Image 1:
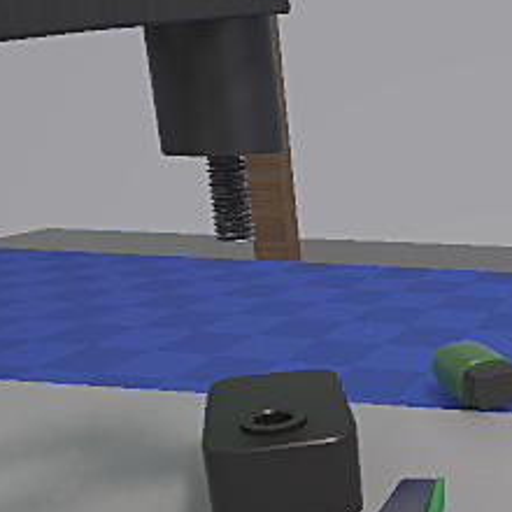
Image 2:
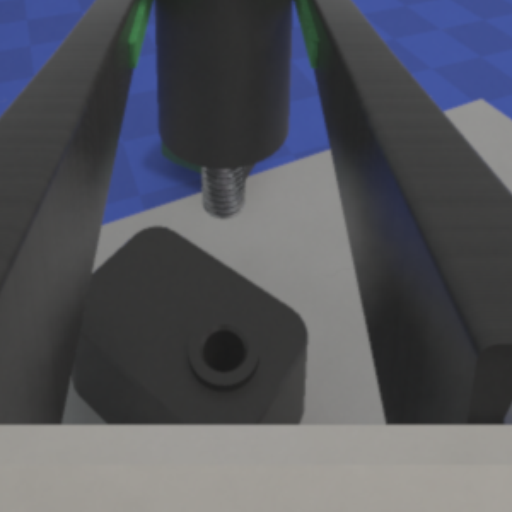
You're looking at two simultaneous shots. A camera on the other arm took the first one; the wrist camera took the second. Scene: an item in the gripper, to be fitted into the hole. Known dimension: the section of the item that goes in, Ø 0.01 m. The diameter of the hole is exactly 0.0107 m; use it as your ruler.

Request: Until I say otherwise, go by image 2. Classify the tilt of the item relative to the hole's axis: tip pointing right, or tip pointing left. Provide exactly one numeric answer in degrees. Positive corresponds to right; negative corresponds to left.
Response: 0
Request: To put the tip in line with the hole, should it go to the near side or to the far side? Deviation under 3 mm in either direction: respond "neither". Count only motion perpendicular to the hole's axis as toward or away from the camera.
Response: far side
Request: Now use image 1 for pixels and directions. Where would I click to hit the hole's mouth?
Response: [273, 416]
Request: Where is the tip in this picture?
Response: [235, 240]
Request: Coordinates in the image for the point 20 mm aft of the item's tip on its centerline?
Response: [225, 158]
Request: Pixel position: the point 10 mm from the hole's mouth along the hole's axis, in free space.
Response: [269, 382]
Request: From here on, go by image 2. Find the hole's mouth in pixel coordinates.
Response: [223, 347]
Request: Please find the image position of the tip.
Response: [223, 203]
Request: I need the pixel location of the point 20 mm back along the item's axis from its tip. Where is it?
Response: [223, 128]
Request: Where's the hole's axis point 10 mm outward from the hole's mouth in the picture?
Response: [223, 317]
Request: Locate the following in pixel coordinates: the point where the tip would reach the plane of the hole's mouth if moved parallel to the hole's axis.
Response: [223, 366]
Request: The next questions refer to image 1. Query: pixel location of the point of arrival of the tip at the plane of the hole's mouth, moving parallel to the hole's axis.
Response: [258, 422]
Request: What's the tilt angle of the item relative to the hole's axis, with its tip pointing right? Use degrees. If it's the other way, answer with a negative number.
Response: 0
